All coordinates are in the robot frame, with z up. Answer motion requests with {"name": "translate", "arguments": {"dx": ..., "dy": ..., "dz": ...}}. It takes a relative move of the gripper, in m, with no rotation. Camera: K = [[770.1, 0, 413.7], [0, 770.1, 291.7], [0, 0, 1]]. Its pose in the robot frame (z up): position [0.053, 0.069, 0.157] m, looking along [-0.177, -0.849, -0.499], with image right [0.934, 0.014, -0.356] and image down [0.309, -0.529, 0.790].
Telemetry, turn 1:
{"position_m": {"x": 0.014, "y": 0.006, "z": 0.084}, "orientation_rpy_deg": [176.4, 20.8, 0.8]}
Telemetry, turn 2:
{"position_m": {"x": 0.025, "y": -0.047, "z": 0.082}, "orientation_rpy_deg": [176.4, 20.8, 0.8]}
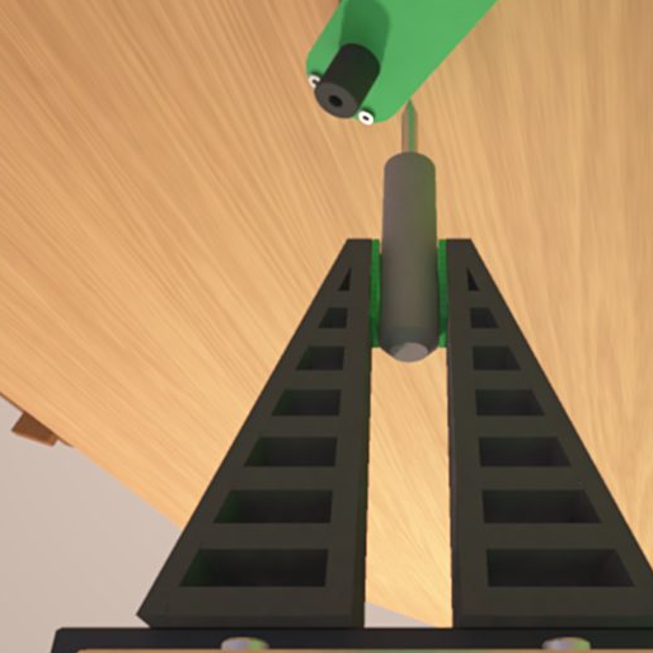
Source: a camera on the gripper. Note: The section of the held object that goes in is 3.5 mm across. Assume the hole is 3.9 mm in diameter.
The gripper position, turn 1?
{"x": 0.014, "y": 0.006, "z": 0.084}
